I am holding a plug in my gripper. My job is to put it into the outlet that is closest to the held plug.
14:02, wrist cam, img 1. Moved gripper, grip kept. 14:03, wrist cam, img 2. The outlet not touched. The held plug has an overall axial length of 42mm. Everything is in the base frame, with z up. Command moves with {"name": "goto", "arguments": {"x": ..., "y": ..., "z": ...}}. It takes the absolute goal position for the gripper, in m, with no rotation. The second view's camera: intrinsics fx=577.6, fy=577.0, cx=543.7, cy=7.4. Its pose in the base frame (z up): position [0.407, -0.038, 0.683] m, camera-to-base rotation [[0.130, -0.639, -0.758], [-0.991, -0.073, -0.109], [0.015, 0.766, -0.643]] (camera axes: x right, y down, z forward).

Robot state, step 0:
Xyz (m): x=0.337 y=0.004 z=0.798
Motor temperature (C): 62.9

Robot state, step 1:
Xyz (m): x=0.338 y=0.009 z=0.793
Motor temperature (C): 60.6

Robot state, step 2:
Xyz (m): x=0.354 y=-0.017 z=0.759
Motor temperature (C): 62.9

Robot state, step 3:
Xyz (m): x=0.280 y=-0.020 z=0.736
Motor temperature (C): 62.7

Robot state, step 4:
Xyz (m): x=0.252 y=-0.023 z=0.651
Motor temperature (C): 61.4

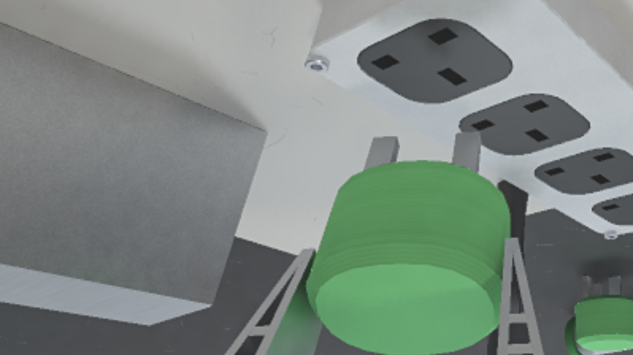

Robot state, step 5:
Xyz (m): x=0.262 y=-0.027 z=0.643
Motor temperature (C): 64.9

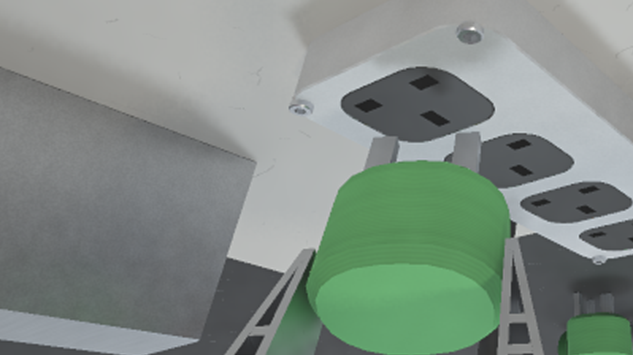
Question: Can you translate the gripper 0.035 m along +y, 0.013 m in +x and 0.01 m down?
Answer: {"name": "goto", "arguments": {"x": 0.275, "y": 0.008, "z": 0.633}}

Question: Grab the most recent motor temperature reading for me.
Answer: 64.9 C

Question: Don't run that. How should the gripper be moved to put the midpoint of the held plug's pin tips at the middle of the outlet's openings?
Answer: {"name": "goto", "arguments": {"x": 0.260, "y": -0.021, "z": 0.625}}

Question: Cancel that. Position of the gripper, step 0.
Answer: x=0.337 y=0.004 z=0.798
